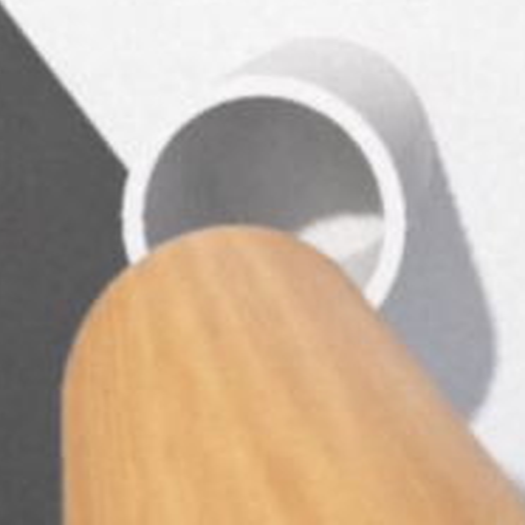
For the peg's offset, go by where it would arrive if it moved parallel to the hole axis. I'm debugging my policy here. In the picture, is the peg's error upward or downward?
Downward
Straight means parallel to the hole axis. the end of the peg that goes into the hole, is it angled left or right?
left
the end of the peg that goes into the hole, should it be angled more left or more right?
right
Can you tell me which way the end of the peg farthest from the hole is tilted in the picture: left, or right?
Right
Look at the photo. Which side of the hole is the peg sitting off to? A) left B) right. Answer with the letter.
B
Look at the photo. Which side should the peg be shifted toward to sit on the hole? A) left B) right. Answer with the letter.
A
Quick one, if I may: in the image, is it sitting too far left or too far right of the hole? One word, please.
right
